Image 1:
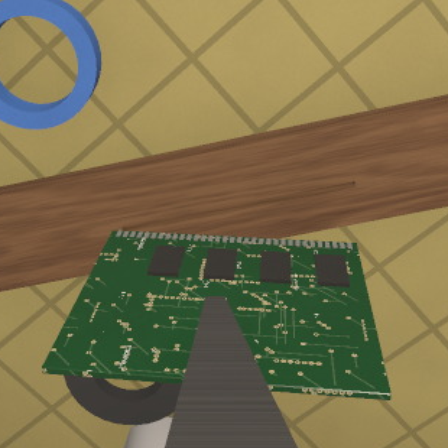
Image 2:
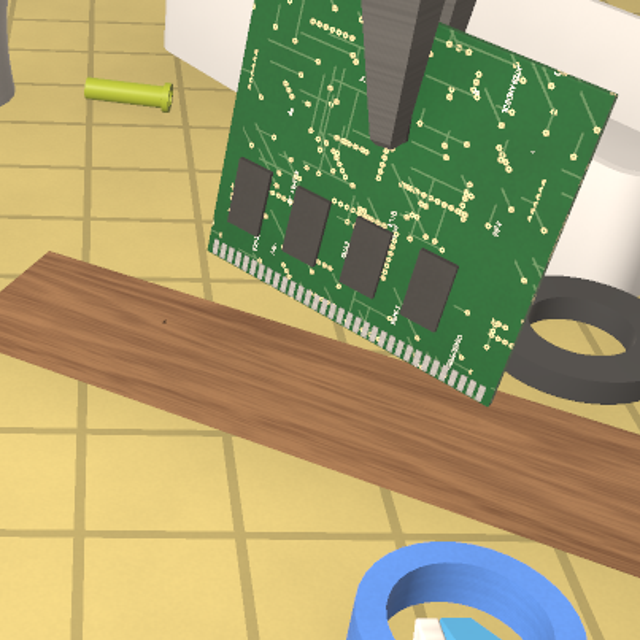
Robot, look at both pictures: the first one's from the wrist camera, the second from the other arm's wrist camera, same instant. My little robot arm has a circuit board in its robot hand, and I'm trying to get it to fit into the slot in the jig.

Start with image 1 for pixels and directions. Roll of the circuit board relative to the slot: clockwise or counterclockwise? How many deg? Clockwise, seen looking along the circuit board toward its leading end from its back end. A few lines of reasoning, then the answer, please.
Across its leading end, its midline runs from [117, 232] to [351, 245]
Matched to the slot, that would run from [121, 255] to [350, 220]
So it's rolled about 13° clockwise
Answer: 13° clockwise
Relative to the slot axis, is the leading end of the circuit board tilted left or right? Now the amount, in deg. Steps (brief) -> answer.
Leading end at [232, 238]
20 mm back along its center line: [227, 273]
If it were straight, that would be at [234, 272]
The difference has a component of 7.4 px left
At about 3.95 px/mm, that's 7.4 / 3.95 = 1.9 mm
Its back end leans asin(1.9 / 20) = 5° that way, so its leading end points right
Answer: 5° right
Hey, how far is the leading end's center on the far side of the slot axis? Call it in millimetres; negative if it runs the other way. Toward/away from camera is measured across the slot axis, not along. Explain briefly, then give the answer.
Image 1: leading end at [232, 238], slot at [236, 207]
Image 2: leading end at [340, 323], slot at [313, 368]
Let g be the gap along the axis, d the offset away from image 1's camera, and s the offset to the right in image 1
s ≈ -2.0 mm
In image 1 it looks 8.6 mm out along the axis: 0.39 g + 0.92 d + 0.01 s = 8.6
In image 2 it looks 10.0 mm out along the axis: 0.82 g + 0.53 d + 0.22 s = 10.0
Solving: g = 9.2 mm, d = 5.5 mm
Answer: 5.5
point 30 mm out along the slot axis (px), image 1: [241, 253]
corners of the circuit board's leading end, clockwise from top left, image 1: [117, 230], [351, 242], [351, 247], [117, 235]
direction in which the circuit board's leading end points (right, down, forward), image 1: [0.12, -0.35, 0.93]
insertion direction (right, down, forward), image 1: [0.03, -0.34, 0.94]
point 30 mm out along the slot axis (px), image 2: [333, 241]
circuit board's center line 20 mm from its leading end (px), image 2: [364, 240]
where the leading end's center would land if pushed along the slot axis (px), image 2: [334, 360]
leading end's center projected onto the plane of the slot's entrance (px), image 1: [231, 225]
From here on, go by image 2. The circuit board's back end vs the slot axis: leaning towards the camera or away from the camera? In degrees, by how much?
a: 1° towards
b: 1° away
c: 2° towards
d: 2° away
c
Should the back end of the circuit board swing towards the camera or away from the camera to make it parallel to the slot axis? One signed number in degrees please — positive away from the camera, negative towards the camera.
2
